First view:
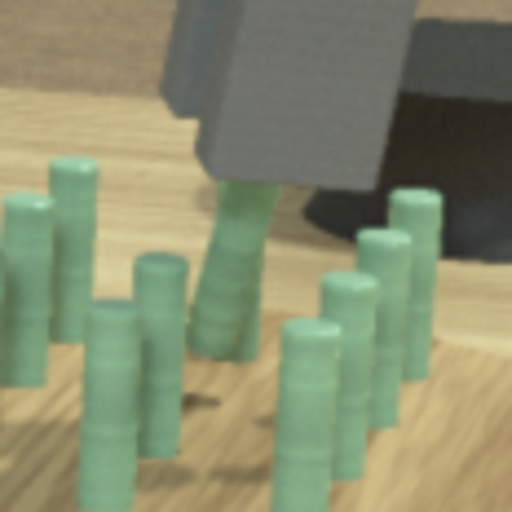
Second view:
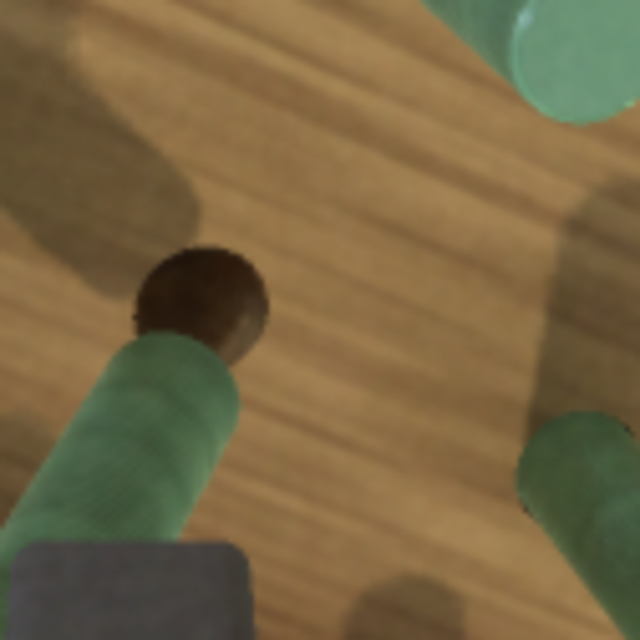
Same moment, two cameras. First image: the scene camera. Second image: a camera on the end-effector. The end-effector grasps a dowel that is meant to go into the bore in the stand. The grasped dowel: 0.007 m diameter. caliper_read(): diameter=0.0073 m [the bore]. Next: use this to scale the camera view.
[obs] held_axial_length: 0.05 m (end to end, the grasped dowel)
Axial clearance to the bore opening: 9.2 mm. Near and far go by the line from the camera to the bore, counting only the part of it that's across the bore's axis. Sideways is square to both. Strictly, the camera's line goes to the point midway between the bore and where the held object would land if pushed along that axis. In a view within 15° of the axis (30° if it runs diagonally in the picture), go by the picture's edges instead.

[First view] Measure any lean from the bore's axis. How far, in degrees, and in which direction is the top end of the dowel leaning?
10° to the right

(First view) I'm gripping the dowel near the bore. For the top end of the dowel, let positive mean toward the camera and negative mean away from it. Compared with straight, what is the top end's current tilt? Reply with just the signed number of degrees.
26

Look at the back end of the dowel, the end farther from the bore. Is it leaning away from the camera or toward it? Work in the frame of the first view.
Toward it

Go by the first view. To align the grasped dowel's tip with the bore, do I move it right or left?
Left

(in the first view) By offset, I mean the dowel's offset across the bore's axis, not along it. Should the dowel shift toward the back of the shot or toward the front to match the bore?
Toward the back

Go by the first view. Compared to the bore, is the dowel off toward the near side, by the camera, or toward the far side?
Toward the near side, 3 mm.
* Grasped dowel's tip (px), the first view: (207, 342)
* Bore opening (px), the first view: (194, 401)
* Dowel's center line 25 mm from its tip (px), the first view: (249, 197)
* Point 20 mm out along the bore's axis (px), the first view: (202, 255)
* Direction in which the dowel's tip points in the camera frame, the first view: [-0.18, 0.70, 0.69]
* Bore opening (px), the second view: (201, 311)
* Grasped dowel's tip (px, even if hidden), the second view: (172, 394)
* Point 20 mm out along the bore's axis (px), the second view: (298, 474)
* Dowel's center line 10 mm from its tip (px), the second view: (116, 490)
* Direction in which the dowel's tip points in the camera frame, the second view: [0.26, -0.31, 0.91]
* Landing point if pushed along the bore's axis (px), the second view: (135, 323)
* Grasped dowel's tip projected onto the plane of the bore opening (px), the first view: (203, 408)
